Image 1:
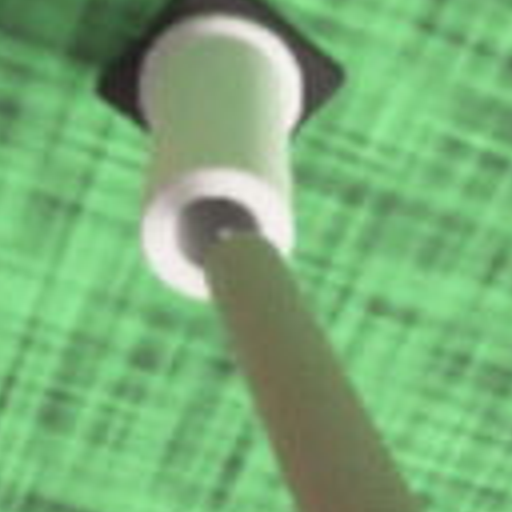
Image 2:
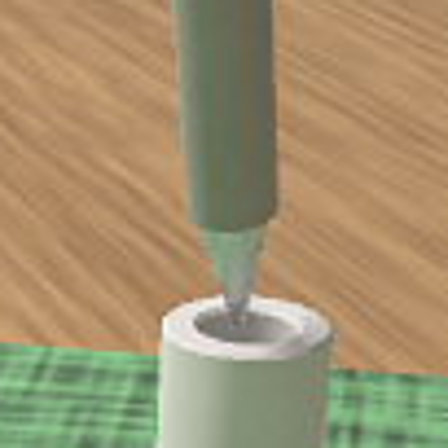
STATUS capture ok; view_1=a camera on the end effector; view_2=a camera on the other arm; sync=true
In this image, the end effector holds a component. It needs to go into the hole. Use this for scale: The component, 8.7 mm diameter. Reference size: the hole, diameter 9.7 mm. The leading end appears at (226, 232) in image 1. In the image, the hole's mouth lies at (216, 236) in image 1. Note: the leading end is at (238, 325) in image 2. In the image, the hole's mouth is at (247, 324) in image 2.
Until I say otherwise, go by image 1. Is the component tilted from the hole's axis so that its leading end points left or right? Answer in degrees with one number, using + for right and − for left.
-9
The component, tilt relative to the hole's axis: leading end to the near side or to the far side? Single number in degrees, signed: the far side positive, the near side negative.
11
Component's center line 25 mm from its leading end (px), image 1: (264, 314)
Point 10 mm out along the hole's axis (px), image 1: (214, 282)
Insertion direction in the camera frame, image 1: [-0.11, -0.54, 0.83]
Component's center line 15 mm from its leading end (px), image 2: (231, 187)
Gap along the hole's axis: 0.3 mm
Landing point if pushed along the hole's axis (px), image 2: (238, 327)
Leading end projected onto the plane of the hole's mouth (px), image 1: (226, 231)
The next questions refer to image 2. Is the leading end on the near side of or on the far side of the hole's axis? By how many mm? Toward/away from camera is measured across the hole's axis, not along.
1.0 mm to the near side
